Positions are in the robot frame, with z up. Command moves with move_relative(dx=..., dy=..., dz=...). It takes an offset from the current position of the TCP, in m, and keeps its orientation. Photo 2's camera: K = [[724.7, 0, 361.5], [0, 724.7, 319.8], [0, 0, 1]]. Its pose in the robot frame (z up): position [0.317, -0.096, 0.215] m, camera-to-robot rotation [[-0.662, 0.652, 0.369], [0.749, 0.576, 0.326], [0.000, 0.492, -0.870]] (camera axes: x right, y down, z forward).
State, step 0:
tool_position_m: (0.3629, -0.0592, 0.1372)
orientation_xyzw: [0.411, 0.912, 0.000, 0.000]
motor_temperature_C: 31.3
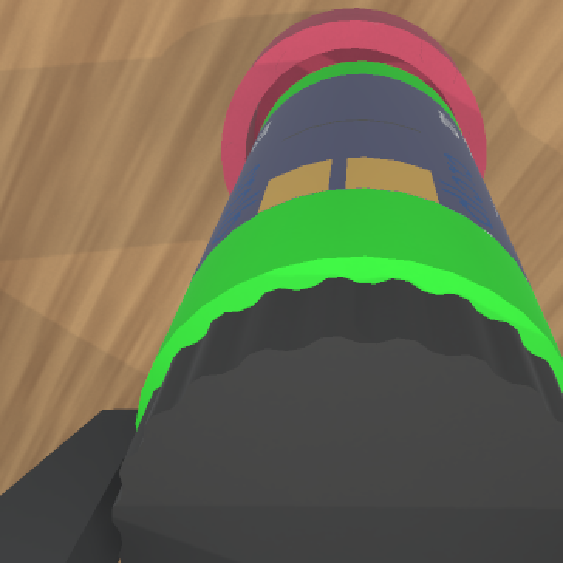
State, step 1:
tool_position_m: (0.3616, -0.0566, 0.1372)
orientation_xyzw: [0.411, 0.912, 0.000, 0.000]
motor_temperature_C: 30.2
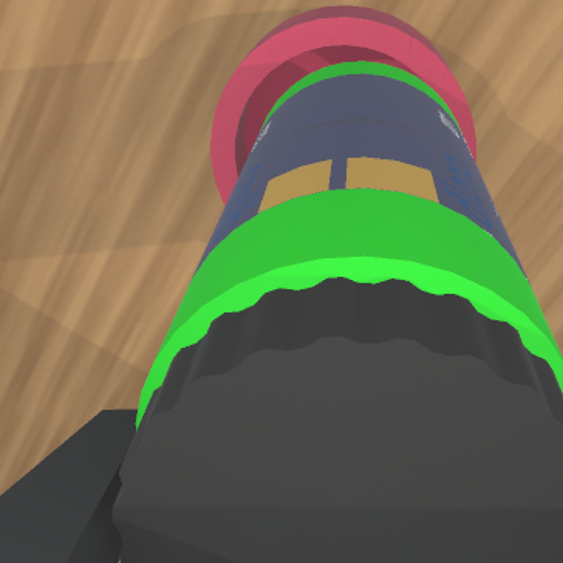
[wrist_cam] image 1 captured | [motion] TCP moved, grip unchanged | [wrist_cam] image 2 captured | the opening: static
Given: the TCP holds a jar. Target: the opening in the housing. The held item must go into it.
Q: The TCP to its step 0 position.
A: move_relative(dx=0.0013, dy=-0.0026, dz=0.0000)

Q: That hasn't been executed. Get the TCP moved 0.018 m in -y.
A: move_relative(dx=0.0000, dy=-0.0180, dz=0.0000)
